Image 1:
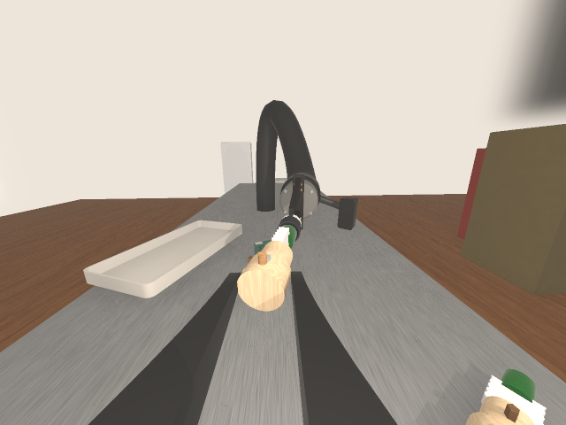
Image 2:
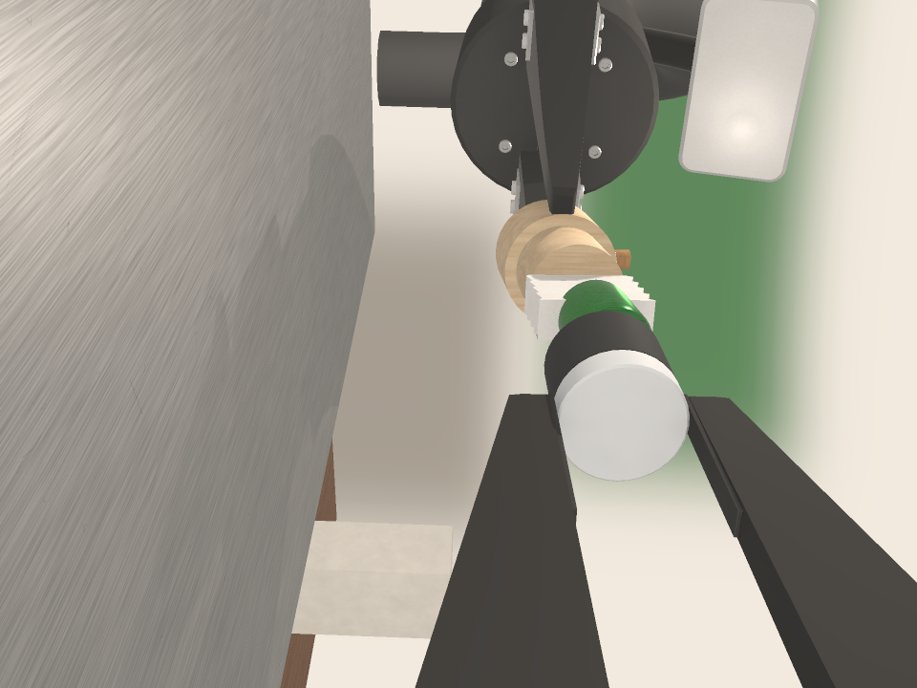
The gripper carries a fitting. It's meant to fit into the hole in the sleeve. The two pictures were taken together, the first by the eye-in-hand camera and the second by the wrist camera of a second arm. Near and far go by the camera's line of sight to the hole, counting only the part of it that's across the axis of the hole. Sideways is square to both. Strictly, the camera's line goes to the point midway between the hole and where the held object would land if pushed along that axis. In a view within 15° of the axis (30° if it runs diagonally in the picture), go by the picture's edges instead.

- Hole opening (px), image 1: [288, 232]
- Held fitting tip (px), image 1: [288, 232]
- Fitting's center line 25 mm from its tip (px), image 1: [281, 245]
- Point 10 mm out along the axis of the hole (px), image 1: [287, 236]
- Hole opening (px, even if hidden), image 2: [603, 365]
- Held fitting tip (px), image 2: [613, 344]
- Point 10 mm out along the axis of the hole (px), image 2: [596, 344]
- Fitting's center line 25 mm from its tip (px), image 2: [588, 308]
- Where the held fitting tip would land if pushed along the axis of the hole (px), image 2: [619, 362]
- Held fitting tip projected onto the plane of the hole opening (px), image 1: [289, 229]
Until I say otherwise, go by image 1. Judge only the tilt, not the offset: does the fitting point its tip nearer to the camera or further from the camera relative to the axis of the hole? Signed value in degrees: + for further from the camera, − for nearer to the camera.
-5
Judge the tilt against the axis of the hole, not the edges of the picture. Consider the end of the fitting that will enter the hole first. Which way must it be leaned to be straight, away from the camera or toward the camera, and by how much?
Away from the camera, 5°
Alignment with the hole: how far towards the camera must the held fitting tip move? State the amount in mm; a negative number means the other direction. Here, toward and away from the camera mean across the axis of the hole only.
-3.3
